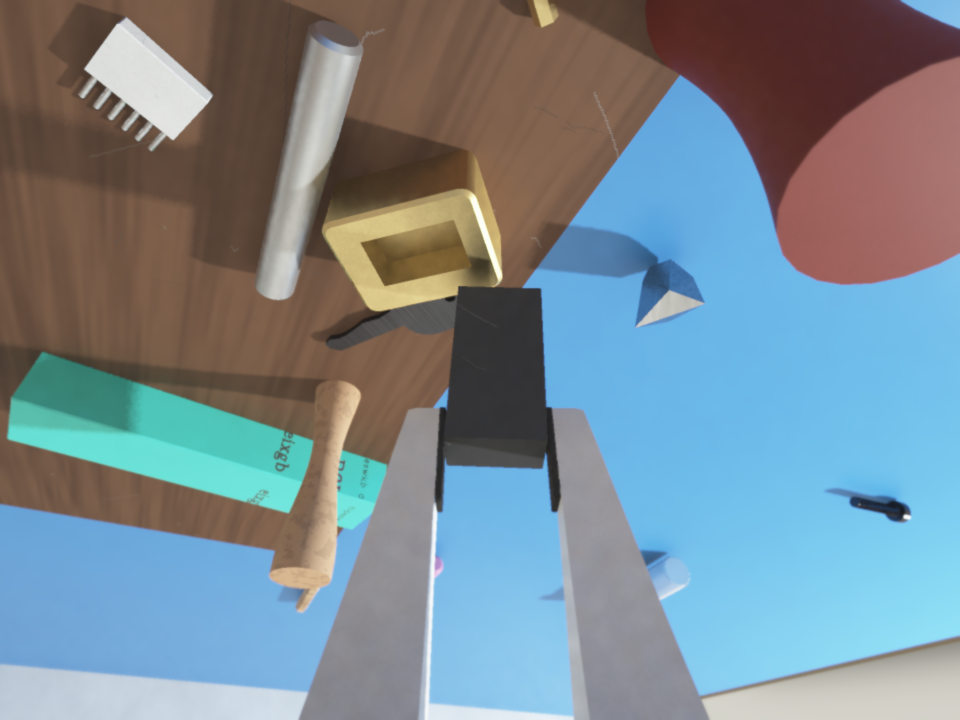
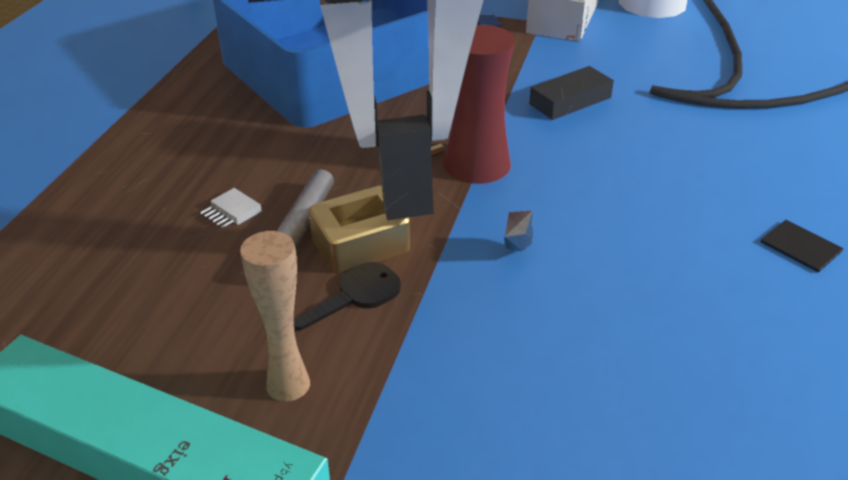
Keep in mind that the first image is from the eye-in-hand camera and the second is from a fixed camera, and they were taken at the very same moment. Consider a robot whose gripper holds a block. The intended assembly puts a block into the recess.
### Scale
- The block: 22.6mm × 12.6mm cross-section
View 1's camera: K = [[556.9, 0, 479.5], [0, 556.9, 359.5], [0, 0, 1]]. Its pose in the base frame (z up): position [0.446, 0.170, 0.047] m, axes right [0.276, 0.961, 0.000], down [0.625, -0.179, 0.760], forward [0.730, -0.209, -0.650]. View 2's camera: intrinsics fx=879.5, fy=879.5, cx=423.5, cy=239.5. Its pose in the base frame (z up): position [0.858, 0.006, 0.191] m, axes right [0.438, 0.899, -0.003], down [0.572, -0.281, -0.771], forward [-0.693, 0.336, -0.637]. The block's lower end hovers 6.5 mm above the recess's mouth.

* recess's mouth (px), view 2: [359, 210]
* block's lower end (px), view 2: [408, 209]
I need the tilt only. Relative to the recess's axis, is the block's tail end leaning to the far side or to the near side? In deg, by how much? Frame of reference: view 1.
0.8° to the far side
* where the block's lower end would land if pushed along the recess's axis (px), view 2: [408, 220]
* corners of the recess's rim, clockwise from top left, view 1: [360, 242], [453, 219], [471, 266], [384, 286]
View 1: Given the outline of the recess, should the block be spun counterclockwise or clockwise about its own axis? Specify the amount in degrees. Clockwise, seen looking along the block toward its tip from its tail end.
16.0° counterclockwise
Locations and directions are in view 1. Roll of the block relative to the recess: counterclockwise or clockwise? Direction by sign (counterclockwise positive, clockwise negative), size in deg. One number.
-16.0
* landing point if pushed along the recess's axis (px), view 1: [498, 287]
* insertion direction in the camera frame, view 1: [0.00, -0.76, 0.65]
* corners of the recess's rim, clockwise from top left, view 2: [328, 208], [377, 194], [390, 212], [341, 226]
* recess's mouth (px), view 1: [417, 255]
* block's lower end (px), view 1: [499, 303]
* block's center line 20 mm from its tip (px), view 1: [497, 357]
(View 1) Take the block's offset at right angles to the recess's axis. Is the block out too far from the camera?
Yes
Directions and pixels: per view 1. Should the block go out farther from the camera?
No
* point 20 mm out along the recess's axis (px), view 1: [411, 306]
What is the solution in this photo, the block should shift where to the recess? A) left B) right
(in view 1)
A
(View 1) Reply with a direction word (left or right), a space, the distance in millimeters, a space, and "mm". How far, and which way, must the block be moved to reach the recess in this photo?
left 23.2 mm
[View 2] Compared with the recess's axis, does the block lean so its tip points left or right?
right
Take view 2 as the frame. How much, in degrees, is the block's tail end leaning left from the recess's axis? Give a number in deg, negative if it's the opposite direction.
2.2
